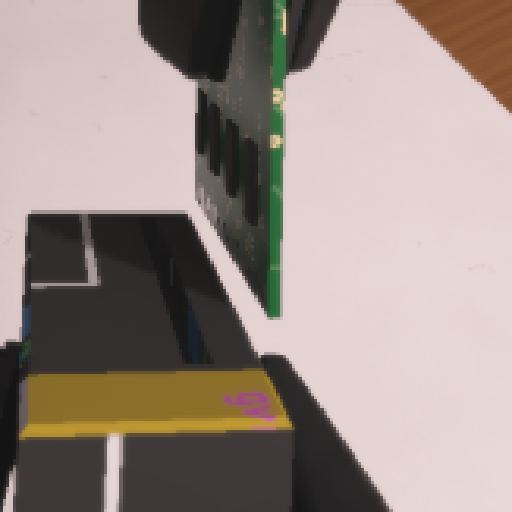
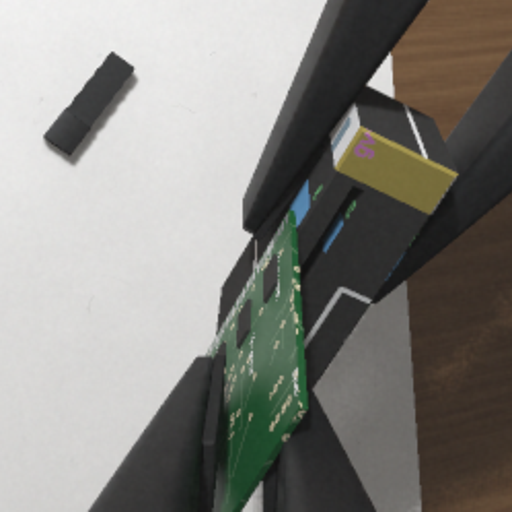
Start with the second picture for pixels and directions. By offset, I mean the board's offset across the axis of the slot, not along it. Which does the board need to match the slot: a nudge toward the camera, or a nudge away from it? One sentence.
It needs a nudge toward the camera.
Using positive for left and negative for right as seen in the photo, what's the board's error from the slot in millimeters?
+15.3 mm
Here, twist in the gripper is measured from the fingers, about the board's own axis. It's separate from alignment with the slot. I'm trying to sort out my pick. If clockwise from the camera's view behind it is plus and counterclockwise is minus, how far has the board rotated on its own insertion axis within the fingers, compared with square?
24°
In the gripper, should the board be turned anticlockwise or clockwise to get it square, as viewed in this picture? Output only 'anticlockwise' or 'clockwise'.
anticlockwise
